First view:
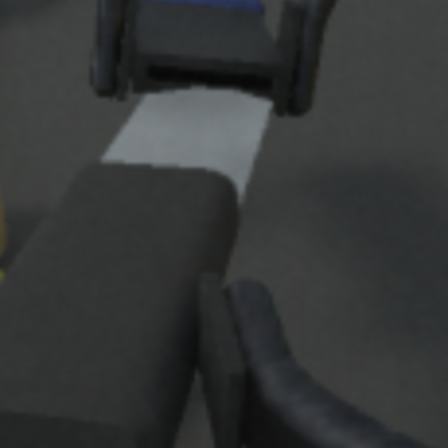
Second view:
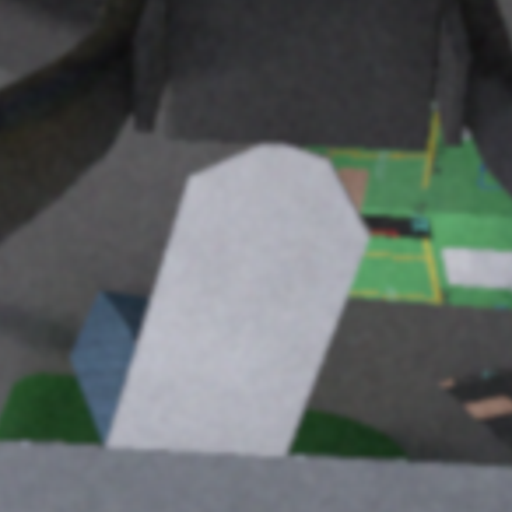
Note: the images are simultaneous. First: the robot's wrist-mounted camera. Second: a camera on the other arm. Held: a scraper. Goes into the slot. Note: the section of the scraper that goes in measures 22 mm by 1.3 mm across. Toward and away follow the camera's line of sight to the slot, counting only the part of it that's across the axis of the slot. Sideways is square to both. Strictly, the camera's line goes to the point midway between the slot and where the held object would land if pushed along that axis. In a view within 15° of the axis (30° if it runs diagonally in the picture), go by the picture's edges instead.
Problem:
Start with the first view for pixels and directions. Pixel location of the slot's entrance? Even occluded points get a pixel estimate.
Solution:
(211, 79)

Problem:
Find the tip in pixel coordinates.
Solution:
(214, 90)

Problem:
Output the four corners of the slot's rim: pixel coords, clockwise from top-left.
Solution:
(148, 66), (275, 78), (273, 92), (146, 80)

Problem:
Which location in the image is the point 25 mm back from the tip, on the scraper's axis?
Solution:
(195, 127)

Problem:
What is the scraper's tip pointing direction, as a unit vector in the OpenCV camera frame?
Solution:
[0.22, -0.29, 0.93]

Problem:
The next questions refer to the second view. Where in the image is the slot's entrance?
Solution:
(298, 124)

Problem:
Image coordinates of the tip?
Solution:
(299, 148)

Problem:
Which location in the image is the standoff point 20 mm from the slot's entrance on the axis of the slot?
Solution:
(292, 263)

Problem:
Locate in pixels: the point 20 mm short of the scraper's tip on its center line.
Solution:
(252, 283)

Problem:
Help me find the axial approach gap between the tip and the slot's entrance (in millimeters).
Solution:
3.9

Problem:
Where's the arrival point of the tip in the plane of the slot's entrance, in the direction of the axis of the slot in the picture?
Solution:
(300, 120)

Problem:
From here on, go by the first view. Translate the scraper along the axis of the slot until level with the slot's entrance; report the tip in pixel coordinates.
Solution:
(211, 83)

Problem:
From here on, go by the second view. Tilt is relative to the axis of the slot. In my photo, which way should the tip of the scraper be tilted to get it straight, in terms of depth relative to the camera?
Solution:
Toward the camera

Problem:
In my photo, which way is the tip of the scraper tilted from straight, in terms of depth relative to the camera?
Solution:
Away from the camera

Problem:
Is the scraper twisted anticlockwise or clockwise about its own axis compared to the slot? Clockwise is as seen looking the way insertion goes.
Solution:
Anticlockwise

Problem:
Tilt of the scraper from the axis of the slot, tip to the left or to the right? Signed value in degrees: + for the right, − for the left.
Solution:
14
